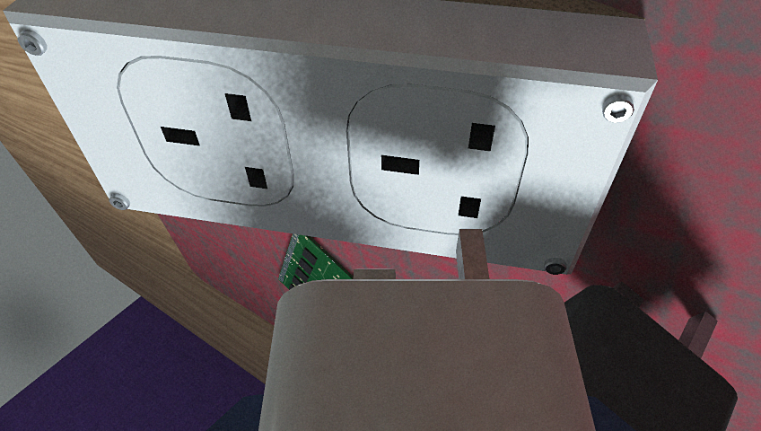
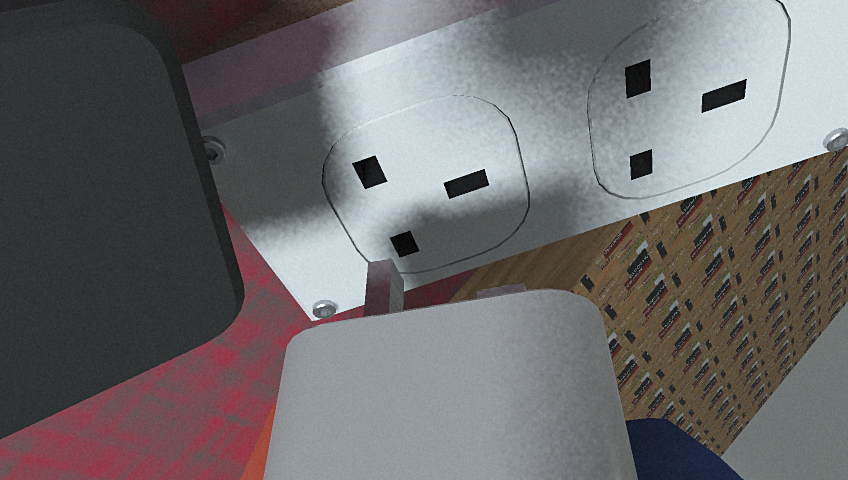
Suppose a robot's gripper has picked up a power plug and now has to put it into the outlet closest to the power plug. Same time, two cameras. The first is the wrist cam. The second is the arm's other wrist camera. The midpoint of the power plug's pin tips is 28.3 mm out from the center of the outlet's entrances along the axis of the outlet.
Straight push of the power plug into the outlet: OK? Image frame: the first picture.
Not yet. Swing the power plug's back end 11° left, pivoting on its tip. Move the power plug 1.1 mm closer to the camera. Then push it straight in.
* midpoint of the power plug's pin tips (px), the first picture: (413, 273)
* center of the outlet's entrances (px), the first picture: (432, 169)
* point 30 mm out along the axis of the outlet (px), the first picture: (412, 277)
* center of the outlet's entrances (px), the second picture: (431, 196)
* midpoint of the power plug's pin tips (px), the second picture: (459, 298)
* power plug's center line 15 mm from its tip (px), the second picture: (462, 376)
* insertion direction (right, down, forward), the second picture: [-0.18, -0.71, 0.68]
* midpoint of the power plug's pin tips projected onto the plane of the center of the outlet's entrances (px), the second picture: (430, 192)
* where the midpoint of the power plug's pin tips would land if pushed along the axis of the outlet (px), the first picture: (432, 172)
